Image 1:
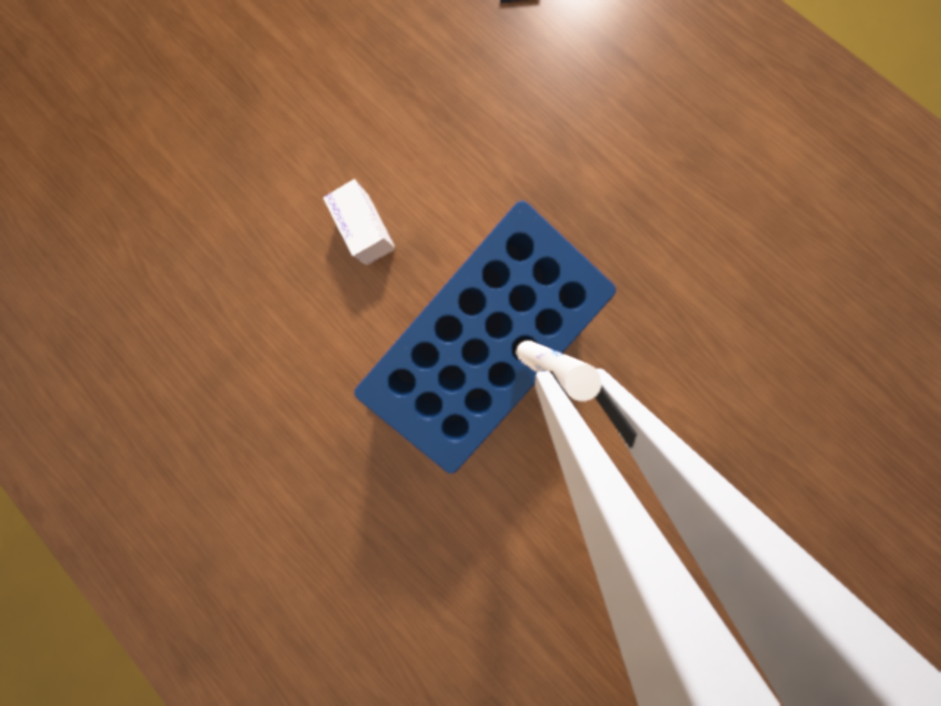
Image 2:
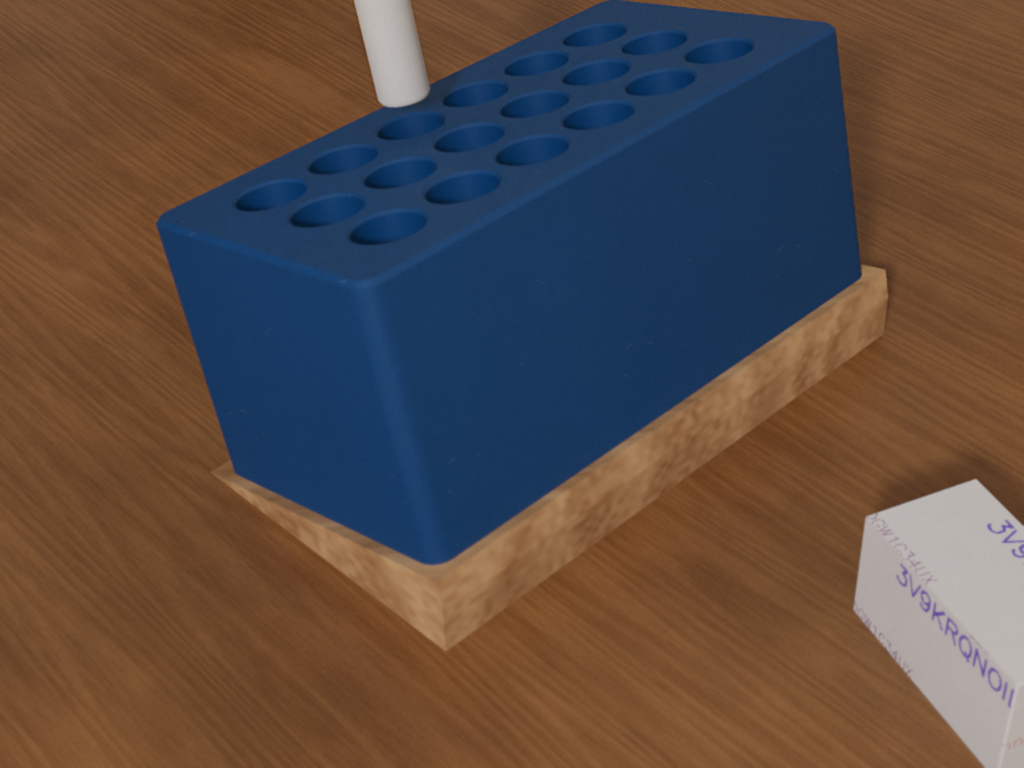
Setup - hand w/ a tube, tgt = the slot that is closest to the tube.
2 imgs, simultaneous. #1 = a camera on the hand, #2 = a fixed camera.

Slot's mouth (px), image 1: (525, 349)
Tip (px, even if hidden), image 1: (527, 352)
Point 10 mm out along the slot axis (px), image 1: (528, 351)
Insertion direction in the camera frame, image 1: [-0.05, -0.11, 0.99]
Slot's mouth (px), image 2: (410, 125)
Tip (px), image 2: (404, 97)
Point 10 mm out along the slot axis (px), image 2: (400, 83)
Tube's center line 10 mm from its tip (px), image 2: (395, 55)
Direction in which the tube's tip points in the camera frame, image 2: [0.19, 0.86, 0.47]
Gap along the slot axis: 0.6 cm
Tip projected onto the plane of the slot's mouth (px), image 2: (410, 123)
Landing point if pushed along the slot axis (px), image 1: (525, 350)
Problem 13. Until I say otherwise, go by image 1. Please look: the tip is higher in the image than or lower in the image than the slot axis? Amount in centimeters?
0.1 cm lower
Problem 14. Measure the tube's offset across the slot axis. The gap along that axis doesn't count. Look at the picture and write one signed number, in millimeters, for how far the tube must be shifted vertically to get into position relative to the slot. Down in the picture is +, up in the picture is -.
-1 mm
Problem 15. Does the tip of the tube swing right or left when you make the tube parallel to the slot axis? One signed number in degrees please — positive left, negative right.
0
